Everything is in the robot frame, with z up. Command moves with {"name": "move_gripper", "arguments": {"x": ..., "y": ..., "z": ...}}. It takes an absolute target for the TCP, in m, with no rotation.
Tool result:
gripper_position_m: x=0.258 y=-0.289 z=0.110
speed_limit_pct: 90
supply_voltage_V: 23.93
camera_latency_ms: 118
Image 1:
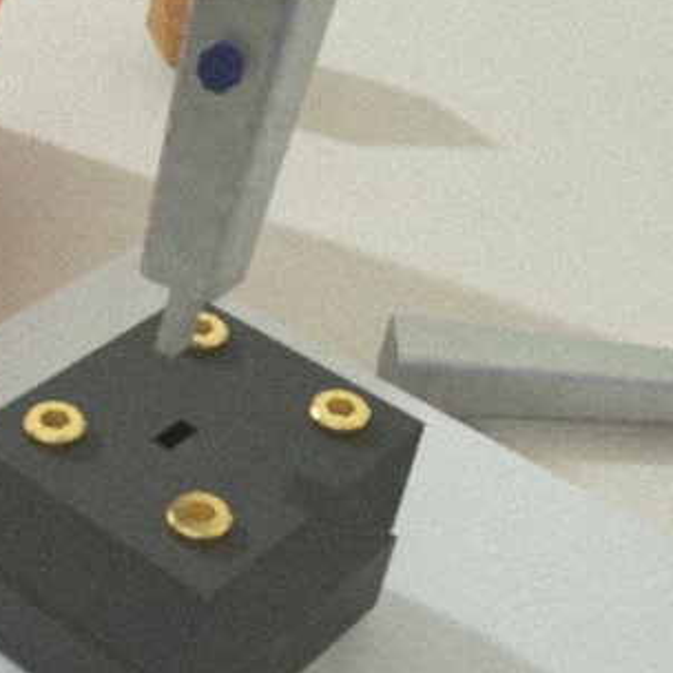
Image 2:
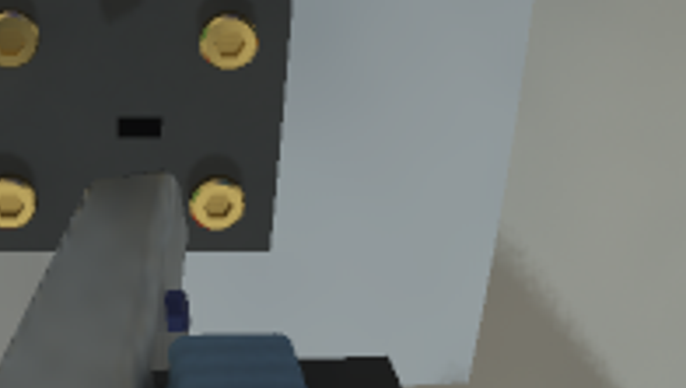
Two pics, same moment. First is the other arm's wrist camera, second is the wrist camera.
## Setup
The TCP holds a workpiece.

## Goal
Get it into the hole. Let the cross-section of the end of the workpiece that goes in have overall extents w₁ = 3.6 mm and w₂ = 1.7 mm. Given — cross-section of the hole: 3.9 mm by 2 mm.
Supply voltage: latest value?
23.93 V

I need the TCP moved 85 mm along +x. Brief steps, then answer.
Now at x=0.258 y=-0.289 z=0.110
Move by x=0.085 y=0.000 z=0.000
x: 0.258 + 0.085 = 0.343
y: -0.289 + 0.000 = -0.289
z: 0.110 + 0.000 = 0.110
=> {"name": "move_gripper", "arguments": {"x": 0.343, "y": -0.289, "z": 0.110}}
